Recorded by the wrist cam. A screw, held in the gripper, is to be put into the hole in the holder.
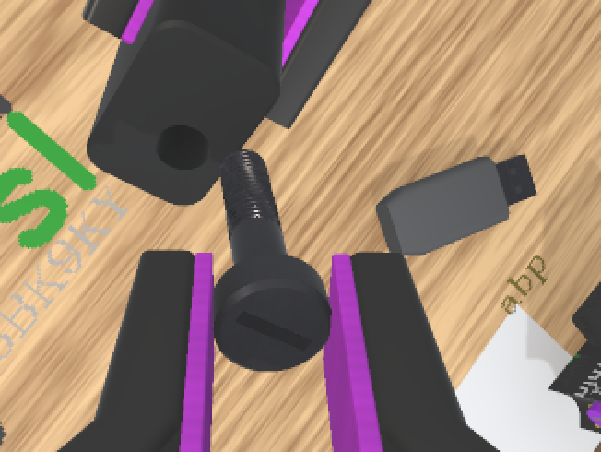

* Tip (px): [243, 169]
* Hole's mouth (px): [182, 148]
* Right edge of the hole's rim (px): [210, 152]
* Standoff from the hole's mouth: 5.0 mm
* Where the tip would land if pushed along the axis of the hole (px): [245, 151]

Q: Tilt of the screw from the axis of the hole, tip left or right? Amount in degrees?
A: Left, 8°

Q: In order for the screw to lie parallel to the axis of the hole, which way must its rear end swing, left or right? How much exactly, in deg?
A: Left, 8°

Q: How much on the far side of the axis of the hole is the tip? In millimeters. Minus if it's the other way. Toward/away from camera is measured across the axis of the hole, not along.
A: -1.3

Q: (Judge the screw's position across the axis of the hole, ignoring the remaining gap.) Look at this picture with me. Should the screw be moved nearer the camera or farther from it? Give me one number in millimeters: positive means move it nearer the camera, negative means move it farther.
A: -1.3 mm

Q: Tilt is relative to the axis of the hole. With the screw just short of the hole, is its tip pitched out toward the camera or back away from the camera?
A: Back away from the camera

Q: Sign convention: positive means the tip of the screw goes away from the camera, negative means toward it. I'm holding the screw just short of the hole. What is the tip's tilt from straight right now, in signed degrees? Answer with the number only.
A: 11
